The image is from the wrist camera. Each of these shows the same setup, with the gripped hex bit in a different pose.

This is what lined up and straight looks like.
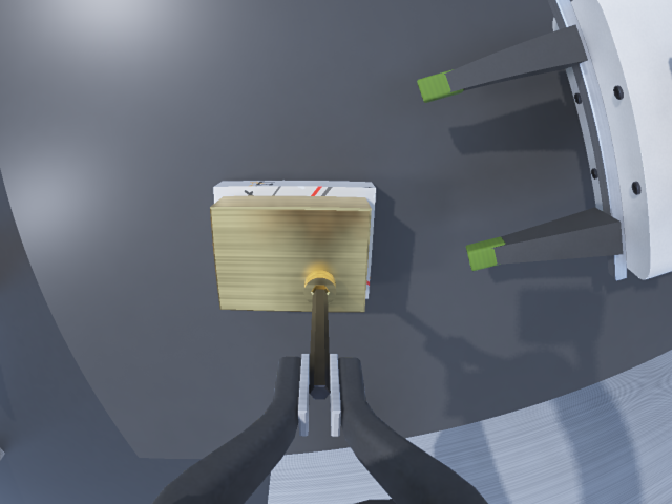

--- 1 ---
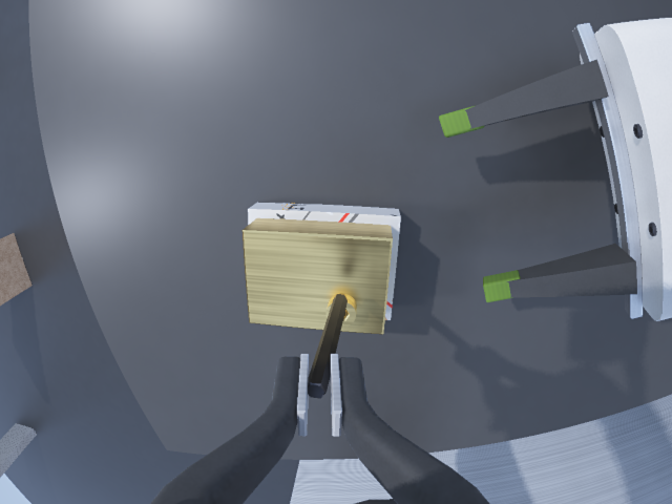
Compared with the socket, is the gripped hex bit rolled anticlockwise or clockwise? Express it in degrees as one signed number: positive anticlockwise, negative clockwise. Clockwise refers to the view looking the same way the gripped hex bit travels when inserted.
0
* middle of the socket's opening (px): (340, 314)
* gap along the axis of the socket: 7.2 mm

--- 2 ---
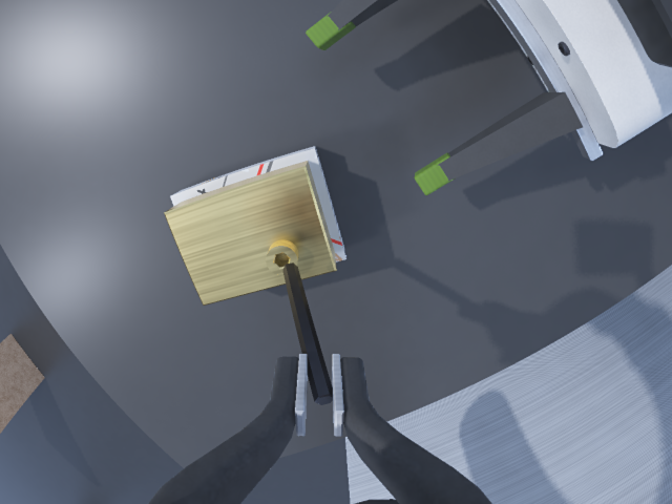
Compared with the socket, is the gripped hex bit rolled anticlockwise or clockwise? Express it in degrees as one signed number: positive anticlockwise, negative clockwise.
-9
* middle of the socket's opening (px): (281, 260)
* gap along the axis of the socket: 9.9 mm

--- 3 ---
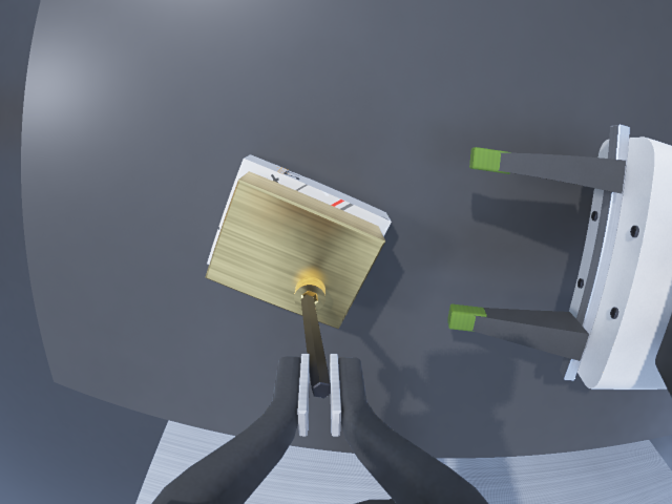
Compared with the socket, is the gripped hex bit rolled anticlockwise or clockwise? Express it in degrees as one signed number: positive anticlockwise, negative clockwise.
4
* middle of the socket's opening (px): (309, 298)
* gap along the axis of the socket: 4.5 mm

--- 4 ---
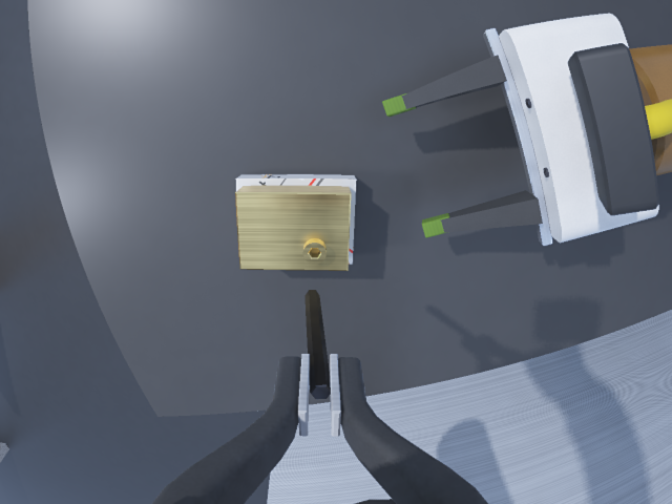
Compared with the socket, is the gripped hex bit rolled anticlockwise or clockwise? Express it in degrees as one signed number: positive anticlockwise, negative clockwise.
0
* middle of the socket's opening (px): (314, 253)
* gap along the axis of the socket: 58.8 mm

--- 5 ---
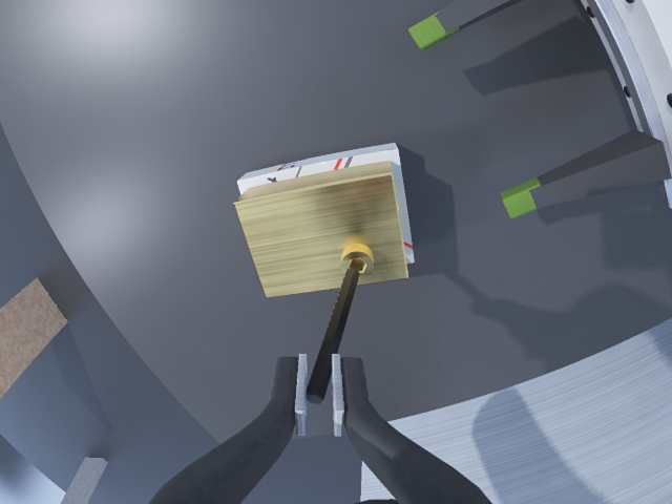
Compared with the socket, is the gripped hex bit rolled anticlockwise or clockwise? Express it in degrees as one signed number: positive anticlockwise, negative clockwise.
-1
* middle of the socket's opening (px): (357, 266)
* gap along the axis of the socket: 5.6 mm

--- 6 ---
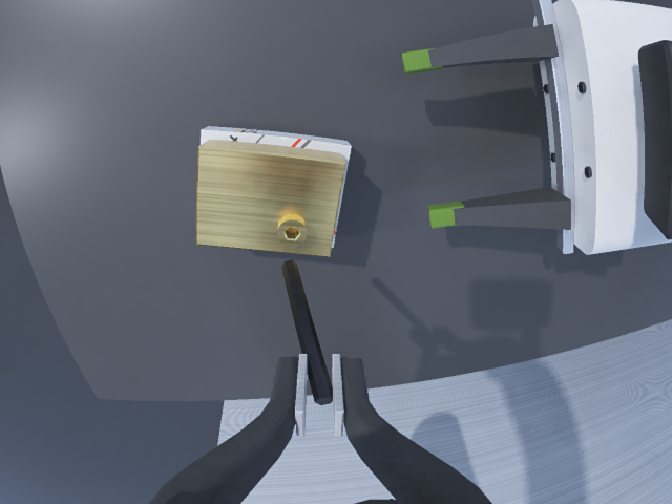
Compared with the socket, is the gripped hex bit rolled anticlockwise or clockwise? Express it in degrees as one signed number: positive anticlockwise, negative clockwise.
13
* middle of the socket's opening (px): (292, 233)
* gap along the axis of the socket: 26.0 mm

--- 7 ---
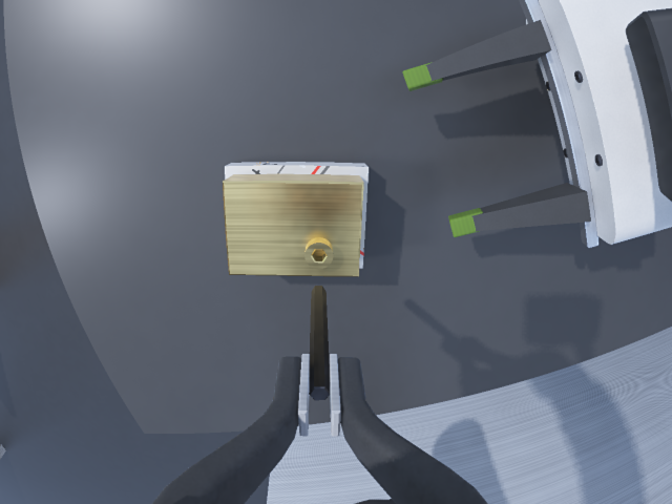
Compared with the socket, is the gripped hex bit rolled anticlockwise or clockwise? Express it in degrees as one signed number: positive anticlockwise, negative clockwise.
2
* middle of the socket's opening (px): (318, 256)
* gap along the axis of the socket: 24.9 mm
